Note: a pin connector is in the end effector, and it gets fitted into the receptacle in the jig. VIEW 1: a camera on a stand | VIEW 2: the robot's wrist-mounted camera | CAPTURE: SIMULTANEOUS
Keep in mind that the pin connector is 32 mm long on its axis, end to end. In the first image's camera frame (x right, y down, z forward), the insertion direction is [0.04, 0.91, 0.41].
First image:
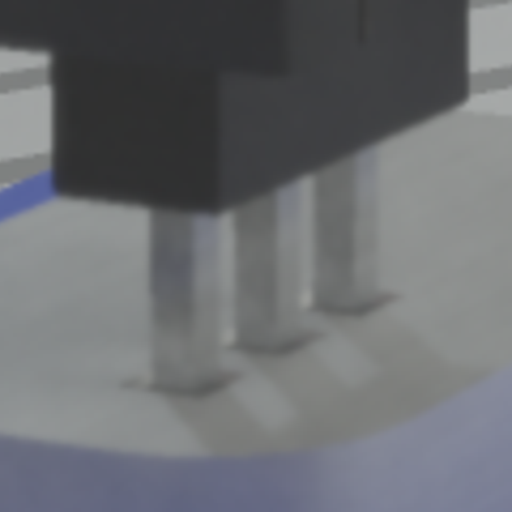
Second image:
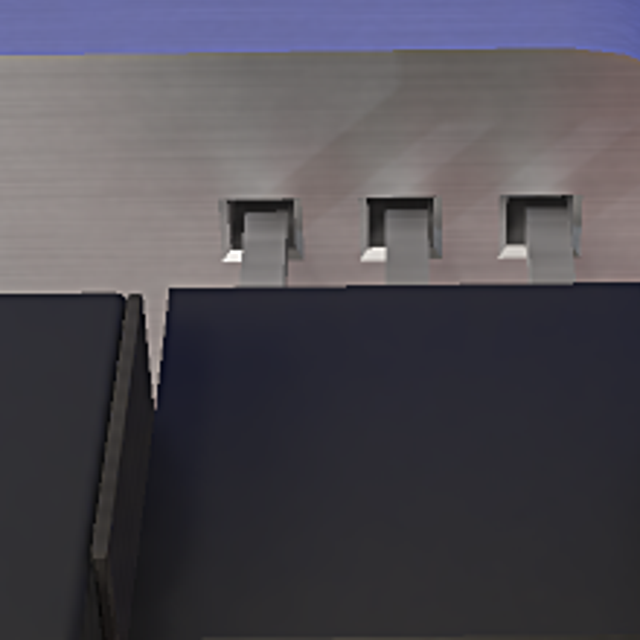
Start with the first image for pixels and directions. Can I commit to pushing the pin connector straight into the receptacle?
Yes. It's lined up and straight, so slide it straight in.
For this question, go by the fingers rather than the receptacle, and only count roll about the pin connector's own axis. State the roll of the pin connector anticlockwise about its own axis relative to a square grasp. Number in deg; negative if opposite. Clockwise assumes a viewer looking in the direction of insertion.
0
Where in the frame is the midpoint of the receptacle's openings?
(264, 339)
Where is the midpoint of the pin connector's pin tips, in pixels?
(267, 339)
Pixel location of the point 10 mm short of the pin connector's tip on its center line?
(267, 137)
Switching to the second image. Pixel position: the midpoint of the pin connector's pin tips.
(406, 225)
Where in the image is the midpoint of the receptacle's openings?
(400, 228)
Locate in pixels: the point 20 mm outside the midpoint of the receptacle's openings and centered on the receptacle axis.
(403, 501)
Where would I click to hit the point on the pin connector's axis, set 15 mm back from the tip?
(409, 423)
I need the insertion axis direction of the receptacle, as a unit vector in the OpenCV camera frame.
[0.00, -0.53, 0.85]
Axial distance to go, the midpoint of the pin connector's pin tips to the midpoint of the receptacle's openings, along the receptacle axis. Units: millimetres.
0.2 mm
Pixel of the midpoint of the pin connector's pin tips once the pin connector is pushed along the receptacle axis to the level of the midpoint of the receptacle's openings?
(406, 224)
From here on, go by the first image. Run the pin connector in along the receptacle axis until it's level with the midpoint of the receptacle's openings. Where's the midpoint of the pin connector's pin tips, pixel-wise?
(267, 342)
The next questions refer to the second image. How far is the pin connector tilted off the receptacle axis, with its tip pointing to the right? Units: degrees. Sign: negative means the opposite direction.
0
